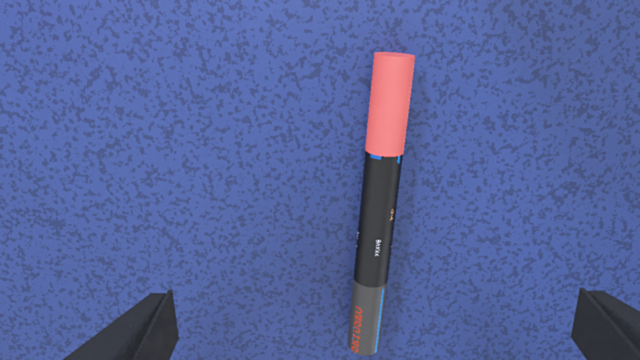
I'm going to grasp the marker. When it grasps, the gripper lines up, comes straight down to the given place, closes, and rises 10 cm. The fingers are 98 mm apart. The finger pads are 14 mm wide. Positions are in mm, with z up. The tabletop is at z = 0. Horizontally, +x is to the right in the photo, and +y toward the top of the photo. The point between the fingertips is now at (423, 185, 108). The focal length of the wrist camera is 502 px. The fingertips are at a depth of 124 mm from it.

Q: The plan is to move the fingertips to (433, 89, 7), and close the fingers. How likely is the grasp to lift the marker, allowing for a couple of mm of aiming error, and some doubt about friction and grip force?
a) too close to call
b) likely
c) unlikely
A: a

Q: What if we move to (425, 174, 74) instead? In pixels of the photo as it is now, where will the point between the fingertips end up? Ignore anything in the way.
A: (370, 279)

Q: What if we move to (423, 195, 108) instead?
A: (375, 278)

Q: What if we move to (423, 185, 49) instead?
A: (359, 214)

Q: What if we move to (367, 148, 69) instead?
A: (199, 335)

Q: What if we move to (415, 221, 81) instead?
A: (341, 143)

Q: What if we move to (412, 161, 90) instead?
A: (330, 342)
